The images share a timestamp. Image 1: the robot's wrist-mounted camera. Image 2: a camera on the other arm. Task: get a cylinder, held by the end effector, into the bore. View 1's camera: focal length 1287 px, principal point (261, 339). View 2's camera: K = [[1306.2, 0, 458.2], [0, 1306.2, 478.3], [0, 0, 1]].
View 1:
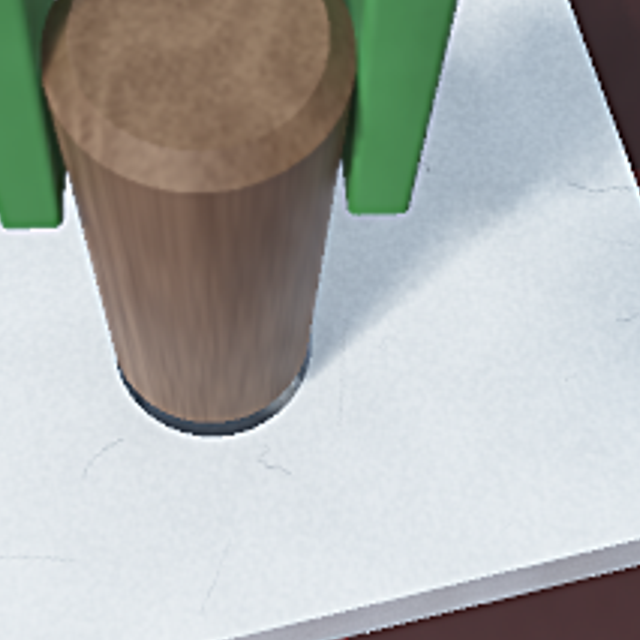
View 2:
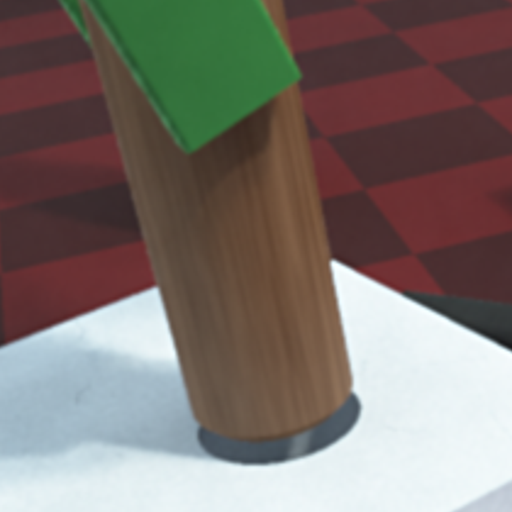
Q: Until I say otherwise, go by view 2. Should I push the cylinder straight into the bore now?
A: Yes. It's lined up and straight, so guide it straight in.
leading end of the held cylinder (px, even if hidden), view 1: (211, 333)
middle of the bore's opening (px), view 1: (213, 341)
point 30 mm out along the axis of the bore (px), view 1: (208, 231)
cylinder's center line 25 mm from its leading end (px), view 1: (207, 242)
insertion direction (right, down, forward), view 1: [-0.02, 0.33, 0.94]
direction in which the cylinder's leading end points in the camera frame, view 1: [-0.02, 0.33, 0.94]
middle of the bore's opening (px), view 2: (279, 419)
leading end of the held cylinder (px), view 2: (275, 406)
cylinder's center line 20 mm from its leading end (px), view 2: (243, 268)
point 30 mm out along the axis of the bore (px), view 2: (231, 208)
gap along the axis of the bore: 2.2 mm
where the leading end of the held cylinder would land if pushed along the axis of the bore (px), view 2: (279, 420)
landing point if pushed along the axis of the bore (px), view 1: (211, 340)
